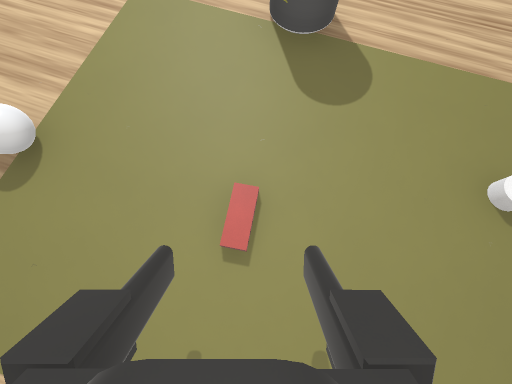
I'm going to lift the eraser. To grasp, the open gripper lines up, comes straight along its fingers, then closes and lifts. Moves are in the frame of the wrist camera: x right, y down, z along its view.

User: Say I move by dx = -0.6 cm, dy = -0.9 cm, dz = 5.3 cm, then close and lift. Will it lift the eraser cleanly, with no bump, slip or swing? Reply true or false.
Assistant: true

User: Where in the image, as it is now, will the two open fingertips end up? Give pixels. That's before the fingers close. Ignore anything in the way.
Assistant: (187, 232) and (283, 233)

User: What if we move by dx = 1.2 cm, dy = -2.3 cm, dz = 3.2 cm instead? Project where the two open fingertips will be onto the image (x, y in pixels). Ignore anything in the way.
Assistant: (205, 217) and (312, 217)
